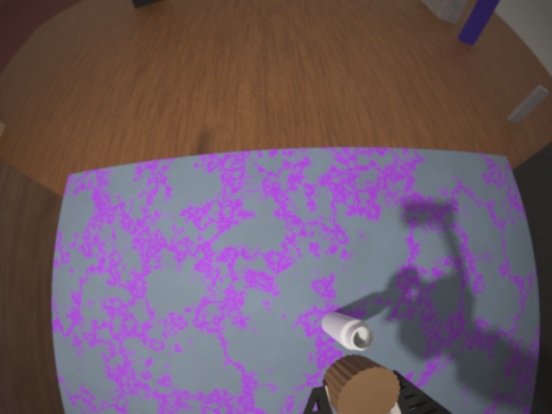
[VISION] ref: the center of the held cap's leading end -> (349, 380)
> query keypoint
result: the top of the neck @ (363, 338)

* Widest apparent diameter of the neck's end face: 25 px
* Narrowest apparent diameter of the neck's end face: 22 px
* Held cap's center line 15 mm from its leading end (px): (363, 392)
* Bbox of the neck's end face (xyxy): [351, 326, 374, 350]
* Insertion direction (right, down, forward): [0.01, 0.32, 0.95]
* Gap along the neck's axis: 67 mm
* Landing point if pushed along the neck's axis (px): (321, 347)
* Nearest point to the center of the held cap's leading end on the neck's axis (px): (411, 361)
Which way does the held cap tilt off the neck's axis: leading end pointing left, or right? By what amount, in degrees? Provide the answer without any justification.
4.0 degrees left
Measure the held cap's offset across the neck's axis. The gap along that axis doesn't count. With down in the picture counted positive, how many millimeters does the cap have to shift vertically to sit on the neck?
-4 mm
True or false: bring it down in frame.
False
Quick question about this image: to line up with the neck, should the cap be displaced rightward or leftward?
It should be displaced rightward.
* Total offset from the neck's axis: 29 mm
